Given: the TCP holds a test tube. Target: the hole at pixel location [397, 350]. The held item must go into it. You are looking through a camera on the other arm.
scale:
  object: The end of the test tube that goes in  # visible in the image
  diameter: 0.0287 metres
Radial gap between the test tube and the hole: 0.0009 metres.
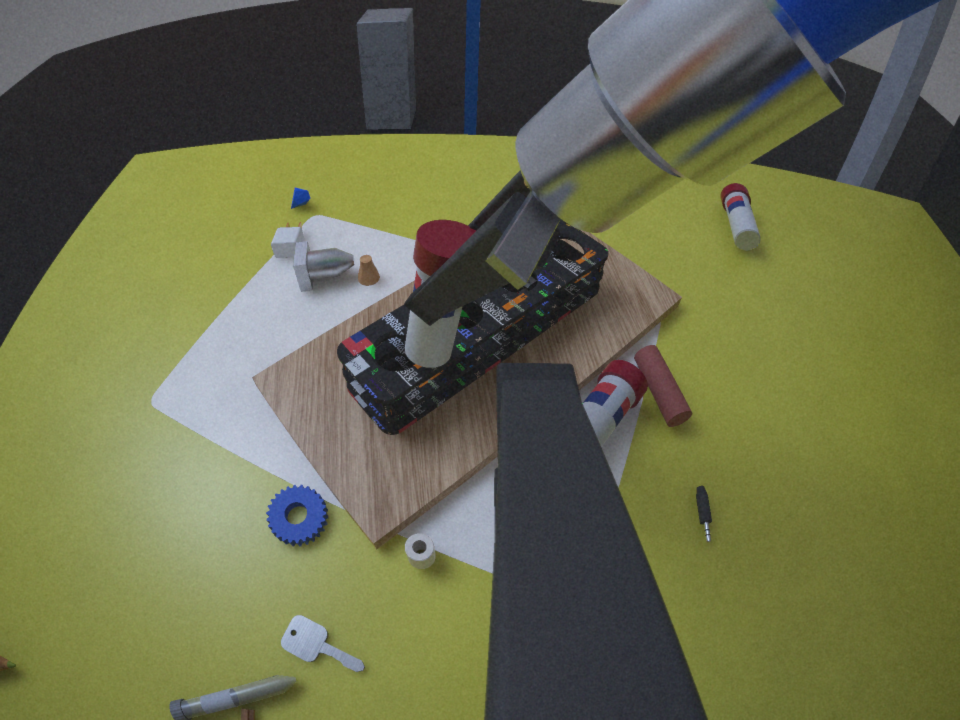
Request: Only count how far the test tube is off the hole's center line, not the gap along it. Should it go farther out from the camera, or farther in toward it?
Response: Farther out from the camera, 11.8 mm.

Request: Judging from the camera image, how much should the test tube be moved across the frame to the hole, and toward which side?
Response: 19.0 mm toward the left

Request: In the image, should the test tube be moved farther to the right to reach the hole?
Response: No

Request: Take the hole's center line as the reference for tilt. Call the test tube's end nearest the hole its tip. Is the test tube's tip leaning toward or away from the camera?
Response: It's leaning toward the camera.

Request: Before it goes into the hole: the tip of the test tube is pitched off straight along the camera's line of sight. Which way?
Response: Toward the lens

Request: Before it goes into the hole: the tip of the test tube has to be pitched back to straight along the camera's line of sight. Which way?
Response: Away from the lens

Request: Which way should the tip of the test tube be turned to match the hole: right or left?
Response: Right
